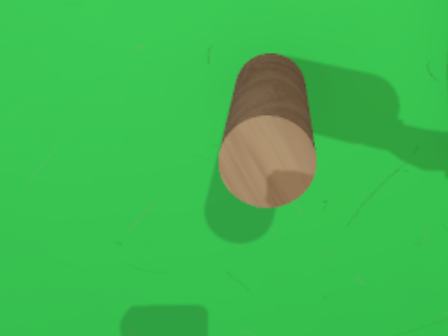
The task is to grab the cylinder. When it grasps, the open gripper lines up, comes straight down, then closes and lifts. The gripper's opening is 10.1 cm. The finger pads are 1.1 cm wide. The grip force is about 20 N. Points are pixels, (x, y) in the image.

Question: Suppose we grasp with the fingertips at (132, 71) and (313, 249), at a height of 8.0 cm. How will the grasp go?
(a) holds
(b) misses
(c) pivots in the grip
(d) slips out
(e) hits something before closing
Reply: d
